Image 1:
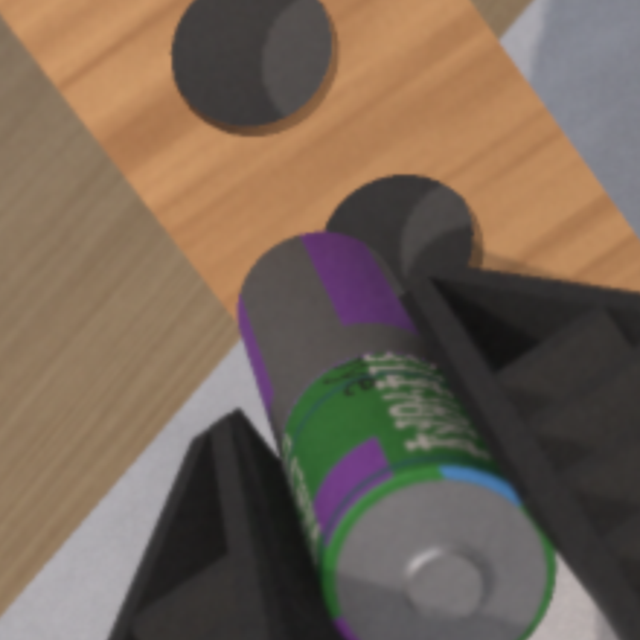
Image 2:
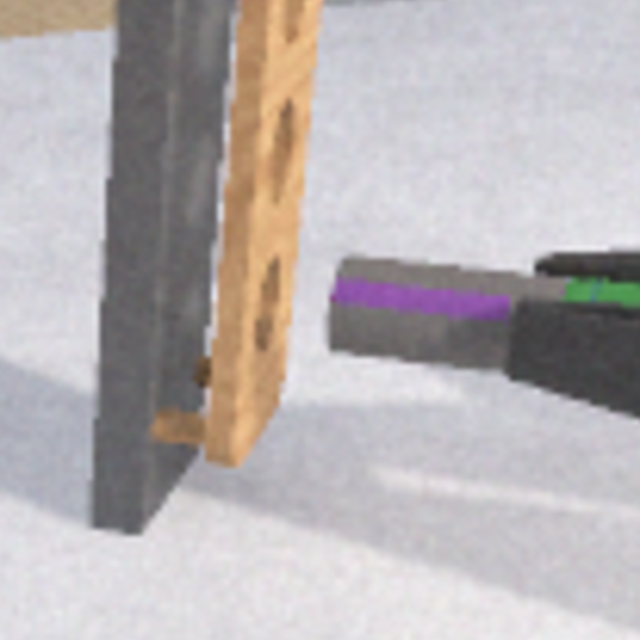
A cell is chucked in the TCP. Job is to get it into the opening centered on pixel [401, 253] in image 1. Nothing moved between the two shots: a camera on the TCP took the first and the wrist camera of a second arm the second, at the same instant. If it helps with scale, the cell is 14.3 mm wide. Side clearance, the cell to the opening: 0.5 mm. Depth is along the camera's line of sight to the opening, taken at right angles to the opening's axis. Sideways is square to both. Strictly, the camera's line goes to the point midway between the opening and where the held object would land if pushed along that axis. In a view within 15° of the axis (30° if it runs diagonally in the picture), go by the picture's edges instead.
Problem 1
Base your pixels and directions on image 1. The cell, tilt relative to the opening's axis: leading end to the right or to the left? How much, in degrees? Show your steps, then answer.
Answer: Leading end at (318, 308)
50 mm back along its center line: (441, 577)
If it were straight, that would be at (441, 577)
The difference has a component of 0.0 px to the left
At about 16.4 px/mm, that's 0.0 / 16.4 = 0.0 mm
Its tail end leans asin(0.0 / 50) = 0° that way
So: 0°
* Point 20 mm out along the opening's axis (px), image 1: (448, 326)
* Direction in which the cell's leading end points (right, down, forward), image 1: [0.02, -0.23, 0.97]
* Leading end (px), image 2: (336, 303)
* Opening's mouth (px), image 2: (268, 304)
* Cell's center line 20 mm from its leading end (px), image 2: (482, 320)
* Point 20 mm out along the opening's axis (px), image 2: (406, 320)
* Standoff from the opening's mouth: 11.3 mm
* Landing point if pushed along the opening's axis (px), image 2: (257, 294)
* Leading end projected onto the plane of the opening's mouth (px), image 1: (299, 268)
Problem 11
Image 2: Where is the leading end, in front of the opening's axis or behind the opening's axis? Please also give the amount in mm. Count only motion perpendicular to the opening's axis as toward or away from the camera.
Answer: In front, 9.5 mm
